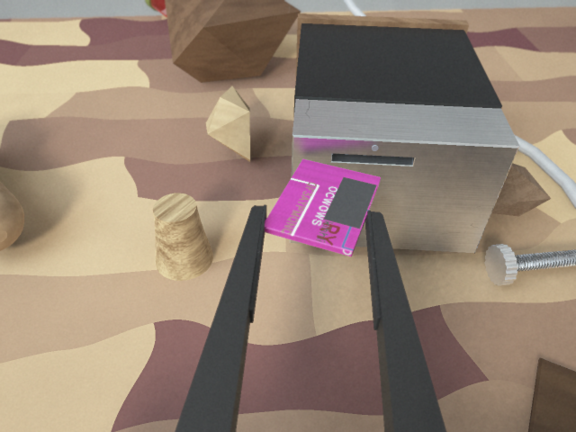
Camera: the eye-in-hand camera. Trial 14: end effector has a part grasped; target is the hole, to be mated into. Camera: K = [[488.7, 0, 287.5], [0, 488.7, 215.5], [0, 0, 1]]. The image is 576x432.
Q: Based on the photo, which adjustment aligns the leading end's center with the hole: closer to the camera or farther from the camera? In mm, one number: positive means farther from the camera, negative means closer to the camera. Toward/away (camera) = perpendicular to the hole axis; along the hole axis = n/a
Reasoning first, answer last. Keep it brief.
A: Leading end at (340, 170), hole at (372, 159)
Gap along the axis ≈ 5.8 mm
Pushed straight in, it lands at (340, 158)
Its miss has a component of 4.0 px closer to the camera
Scale that way ≈ 2.64 px/mm
Offset = 4.0 / 2.64 = 1.5 mm
=> 1.5
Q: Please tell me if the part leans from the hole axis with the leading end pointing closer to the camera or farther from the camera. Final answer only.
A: Farther
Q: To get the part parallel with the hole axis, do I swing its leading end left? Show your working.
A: Leading end at (340, 170)
30 mm back along its center line: (308, 236)
If it were straight, that would be at (343, 243)
The difference has a component of 34.2 px left
At about 3.94 px/mm, that's 34.2 / 3.94 = 8.7 mm
Its rear end leans asin(8.7 / 30) = 17° that way, so its leading end points right
=> Yes
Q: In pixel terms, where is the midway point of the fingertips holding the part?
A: (316, 214)
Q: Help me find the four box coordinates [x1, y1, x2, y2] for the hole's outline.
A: [331, 153, 414, 165]
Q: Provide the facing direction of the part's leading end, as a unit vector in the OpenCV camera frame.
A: [0.35, -0.63, 0.70]
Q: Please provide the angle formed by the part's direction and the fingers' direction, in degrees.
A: 17
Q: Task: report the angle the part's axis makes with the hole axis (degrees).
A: 17
